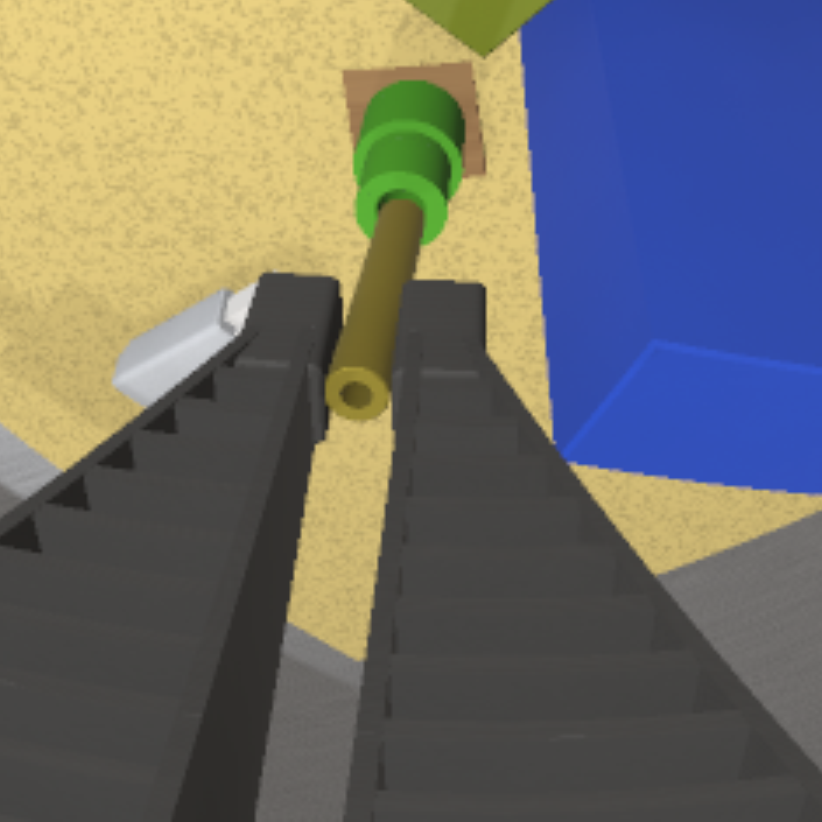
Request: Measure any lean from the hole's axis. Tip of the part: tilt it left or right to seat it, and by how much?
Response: Left by 2°

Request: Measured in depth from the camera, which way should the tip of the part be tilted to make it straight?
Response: Toward the camera

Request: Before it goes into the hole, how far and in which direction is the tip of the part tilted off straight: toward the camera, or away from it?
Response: 8° away from the camera

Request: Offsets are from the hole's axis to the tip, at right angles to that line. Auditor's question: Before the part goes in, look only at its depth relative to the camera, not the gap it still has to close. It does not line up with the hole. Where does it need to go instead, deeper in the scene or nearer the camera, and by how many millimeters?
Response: Deeper in the scene, 1.0 mm

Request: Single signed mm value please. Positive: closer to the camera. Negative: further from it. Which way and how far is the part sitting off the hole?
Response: 1.0

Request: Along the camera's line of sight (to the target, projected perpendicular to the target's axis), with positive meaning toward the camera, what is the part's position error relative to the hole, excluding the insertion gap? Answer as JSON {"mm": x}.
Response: {"mm": 1.0}
